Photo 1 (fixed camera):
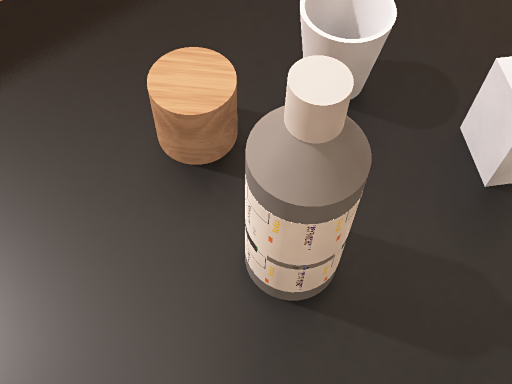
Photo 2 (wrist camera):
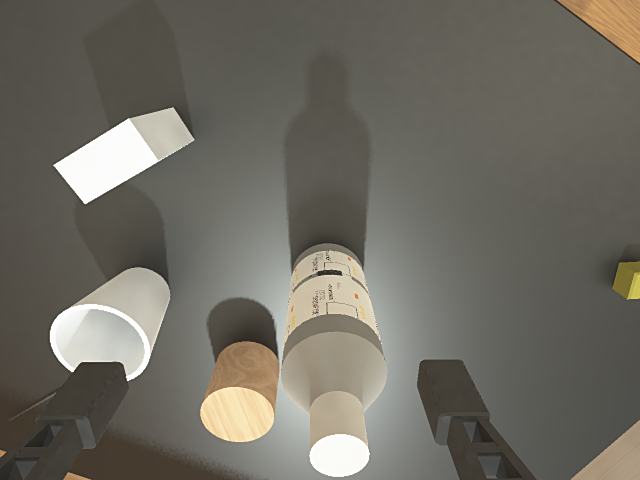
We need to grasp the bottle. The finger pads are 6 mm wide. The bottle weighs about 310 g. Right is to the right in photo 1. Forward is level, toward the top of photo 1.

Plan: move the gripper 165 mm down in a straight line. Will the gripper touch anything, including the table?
No.
